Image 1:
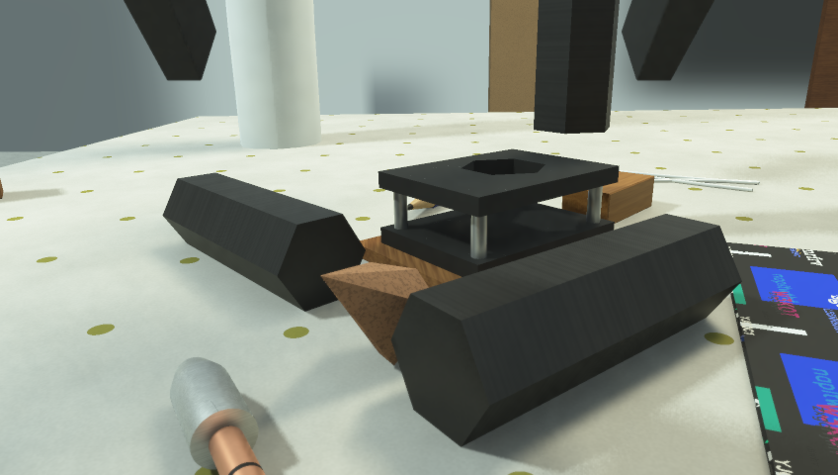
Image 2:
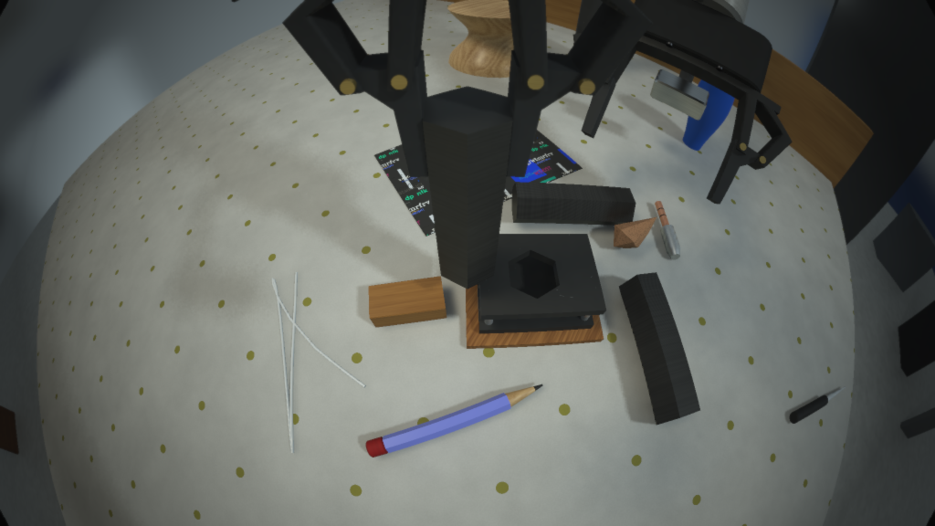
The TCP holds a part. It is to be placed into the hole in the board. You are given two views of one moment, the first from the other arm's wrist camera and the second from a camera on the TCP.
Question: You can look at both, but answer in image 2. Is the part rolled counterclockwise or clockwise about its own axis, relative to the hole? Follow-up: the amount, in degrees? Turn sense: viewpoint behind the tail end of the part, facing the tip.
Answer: 1 degree clockwise
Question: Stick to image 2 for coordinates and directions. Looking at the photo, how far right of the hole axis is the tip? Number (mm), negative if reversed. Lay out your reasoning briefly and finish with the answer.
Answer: Tip at [467, 262], hole at [533, 273]
Gap along the axis ≈ 10.3 mm
Pushed straight in, it lands at [467, 273]
Its miss has a component of 65.7 px left
Scale that way ≈ 1.81 px/mm
Offset = 65.7 / 1.81 = 36.3 mm
So: -36.3
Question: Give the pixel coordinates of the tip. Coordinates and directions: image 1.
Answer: [571, 128]
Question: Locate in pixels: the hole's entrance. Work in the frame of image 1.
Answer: [503, 166]
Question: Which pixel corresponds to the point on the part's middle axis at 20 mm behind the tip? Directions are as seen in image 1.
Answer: [574, 76]
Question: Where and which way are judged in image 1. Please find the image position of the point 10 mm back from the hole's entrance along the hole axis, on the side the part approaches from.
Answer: [504, 138]
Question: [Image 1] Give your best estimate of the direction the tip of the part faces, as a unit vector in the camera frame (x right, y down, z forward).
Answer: [0.02, 0.95, 0.31]
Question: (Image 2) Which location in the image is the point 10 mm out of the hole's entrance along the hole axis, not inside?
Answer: [536, 263]
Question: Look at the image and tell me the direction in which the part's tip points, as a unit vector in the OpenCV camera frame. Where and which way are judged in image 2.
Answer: [0.00, 0.54, 0.84]
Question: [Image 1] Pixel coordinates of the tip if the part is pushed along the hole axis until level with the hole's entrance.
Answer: [570, 154]
